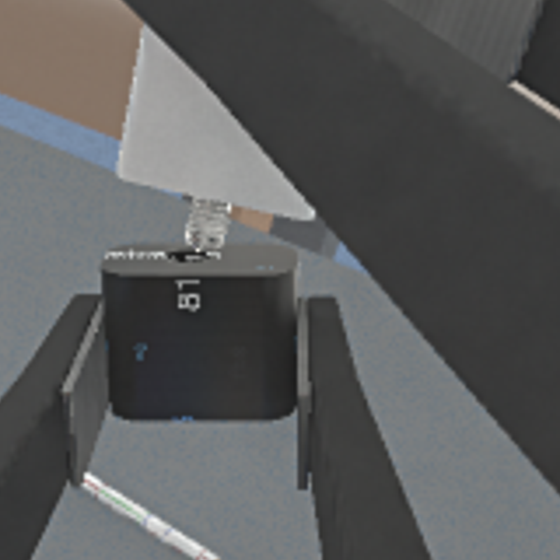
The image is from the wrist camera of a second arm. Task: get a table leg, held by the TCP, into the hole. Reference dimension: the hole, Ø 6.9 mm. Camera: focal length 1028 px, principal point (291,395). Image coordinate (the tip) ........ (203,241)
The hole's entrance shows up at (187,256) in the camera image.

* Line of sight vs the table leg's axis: 59°
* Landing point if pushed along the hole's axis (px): (204,262)
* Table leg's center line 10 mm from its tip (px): (216,184)
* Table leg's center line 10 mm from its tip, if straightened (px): (202,175)

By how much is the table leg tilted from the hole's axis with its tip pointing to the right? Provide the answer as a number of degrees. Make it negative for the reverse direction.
-12

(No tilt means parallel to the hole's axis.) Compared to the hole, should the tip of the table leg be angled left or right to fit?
Right.
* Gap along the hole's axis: 3.3 mm

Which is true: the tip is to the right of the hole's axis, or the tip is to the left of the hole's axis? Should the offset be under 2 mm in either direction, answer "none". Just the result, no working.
Right

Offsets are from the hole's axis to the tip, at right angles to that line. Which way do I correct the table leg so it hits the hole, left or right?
left
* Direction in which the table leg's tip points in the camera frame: [-0.23, 0.75, 0.62]

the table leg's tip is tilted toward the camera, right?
no

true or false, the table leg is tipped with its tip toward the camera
false
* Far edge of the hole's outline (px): (187,250)

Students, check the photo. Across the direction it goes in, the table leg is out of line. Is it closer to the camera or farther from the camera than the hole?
Closer
